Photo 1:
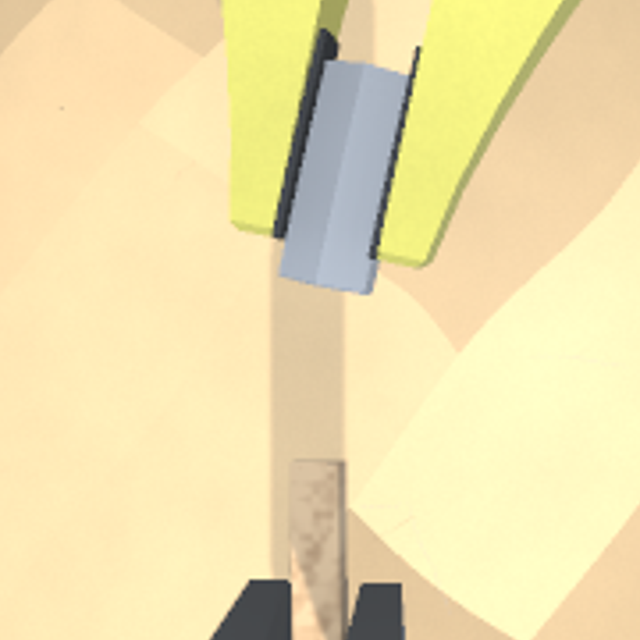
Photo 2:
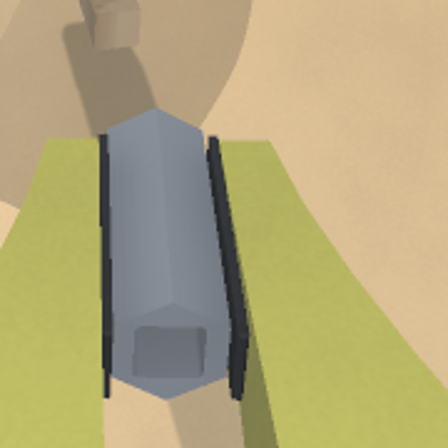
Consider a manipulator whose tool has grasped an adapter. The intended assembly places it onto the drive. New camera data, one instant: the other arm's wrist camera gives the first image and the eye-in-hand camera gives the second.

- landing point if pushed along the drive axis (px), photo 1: [325, 461]
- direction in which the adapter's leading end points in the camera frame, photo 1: [-0.22, 0.97, 0.07]

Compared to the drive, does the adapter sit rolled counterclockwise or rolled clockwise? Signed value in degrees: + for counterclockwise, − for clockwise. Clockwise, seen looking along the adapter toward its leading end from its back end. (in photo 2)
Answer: -1

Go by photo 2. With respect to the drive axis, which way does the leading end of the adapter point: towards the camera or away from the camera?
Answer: away

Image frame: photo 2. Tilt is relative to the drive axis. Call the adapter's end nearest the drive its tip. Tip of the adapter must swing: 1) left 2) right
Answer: 1

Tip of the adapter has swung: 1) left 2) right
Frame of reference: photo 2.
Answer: 2
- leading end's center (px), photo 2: [153, 149]
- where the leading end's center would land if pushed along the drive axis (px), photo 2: [110, 26]
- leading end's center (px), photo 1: [325, 285]
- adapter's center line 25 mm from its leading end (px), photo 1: [368, 92]

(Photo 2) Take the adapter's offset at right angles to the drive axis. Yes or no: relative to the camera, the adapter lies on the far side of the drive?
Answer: No

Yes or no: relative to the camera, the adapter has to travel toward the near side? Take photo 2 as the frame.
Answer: No
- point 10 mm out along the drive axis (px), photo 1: [317, 382]
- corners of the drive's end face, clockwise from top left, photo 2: [95, 15], [141, 9], [138, 45], [94, 51]
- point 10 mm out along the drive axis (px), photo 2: [135, 81]
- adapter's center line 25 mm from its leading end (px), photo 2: [167, 328]
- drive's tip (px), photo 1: [318, 461]
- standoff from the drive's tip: 22.2 mm
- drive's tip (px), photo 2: [117, 30]
